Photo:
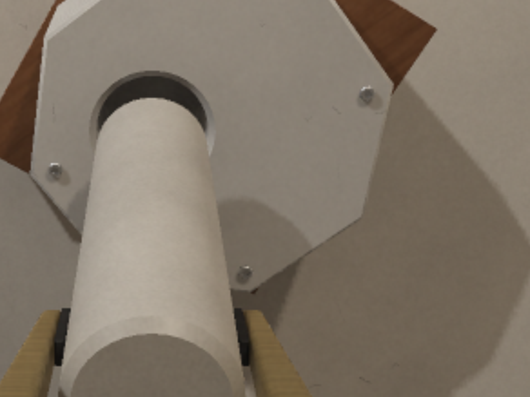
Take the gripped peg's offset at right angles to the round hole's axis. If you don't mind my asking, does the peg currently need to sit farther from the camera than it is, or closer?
closer
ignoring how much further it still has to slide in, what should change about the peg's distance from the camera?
make it closer
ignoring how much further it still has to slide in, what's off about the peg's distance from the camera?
it's too far
